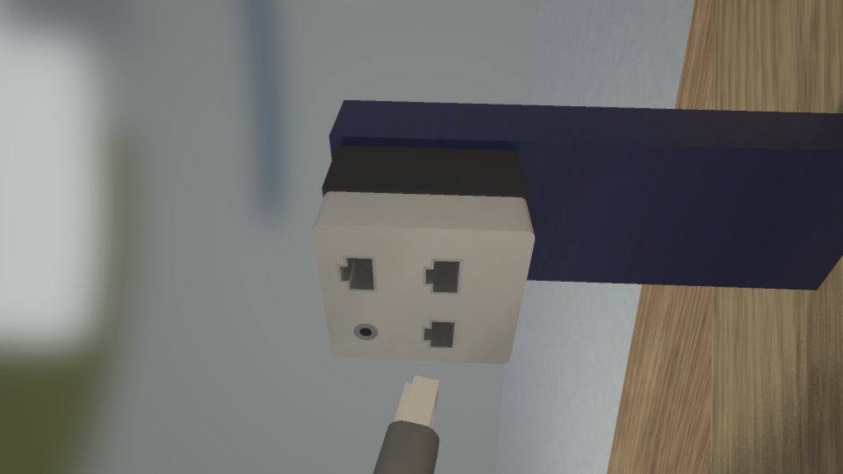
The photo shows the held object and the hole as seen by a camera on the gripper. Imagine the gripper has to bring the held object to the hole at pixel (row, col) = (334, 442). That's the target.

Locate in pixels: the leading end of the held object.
(425, 392)

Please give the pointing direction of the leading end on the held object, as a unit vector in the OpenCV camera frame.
[0.21, -0.51, 0.84]

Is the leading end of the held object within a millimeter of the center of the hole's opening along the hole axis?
No

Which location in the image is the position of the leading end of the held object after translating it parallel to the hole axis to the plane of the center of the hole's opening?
(428, 318)

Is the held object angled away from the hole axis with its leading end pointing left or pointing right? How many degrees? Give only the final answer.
Right, 10 degrees

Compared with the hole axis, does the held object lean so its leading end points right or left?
Right

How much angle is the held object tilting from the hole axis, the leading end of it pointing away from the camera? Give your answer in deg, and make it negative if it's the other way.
7

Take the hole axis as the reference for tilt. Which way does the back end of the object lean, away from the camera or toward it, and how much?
Toward the camera, 7 degrees.

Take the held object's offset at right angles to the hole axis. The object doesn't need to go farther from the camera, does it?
Yes, it does.

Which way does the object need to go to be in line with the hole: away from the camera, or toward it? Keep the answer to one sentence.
It needs to go away from the camera.

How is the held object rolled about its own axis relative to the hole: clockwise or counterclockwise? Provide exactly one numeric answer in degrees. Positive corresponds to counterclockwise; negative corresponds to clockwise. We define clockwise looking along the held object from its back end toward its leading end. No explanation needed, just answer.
-2

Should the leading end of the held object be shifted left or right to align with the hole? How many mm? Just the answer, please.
Right, 4.6 mm

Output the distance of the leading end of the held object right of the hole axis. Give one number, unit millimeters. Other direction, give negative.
-4.6
